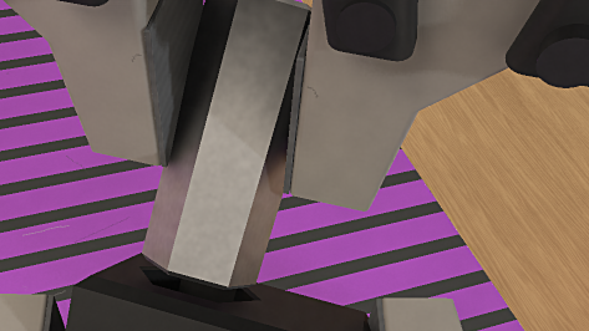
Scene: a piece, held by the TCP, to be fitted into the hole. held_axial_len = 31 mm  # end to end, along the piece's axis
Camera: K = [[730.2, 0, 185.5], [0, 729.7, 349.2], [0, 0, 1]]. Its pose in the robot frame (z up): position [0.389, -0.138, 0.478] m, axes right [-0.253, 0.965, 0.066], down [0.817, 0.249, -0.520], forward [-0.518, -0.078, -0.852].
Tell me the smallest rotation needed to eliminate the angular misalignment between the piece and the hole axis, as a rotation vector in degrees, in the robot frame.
[2, 2, 2]

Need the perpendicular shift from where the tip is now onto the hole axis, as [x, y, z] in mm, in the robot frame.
[-2.1, 0.2, -1.8]

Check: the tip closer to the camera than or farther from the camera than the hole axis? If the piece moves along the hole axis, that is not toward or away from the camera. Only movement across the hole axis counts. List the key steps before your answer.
Tip at [197, 273], hole at [199, 283]
Gap along the axis ≈ 1.8 mm
Pushed straight in, it lands at [194, 287]
Its miss has a component of 5.1 px closer to the camera
Scale that way ≈ 1.85 px/mm
Offset = 5.1 / 1.85 = 2.8 mm
Answer: closer

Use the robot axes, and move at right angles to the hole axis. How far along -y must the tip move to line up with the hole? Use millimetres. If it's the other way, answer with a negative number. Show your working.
Move right ≈ 0.5 mm, along [-0.07, 1.00, -0.06]
Move farther from the camera ≈ 2.8 mm, along [-0.76, -0.09, -0.64]
y: 0.5 × 1.0 + 2.8 × -0.09 = 0.2 mm
Answer: -0.2

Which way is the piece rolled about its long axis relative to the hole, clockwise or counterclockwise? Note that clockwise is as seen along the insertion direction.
counterclockwise

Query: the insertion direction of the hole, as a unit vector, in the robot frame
[0.65, 0.00, -0.76]

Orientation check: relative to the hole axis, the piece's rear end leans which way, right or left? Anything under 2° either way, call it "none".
right

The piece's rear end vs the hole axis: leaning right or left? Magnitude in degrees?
3° right
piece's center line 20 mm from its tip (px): [243, 106]
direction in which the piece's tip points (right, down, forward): [-0.26, 0.92, 0.29]
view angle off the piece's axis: 79°
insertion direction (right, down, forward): [-0.21, 0.92, 0.32]
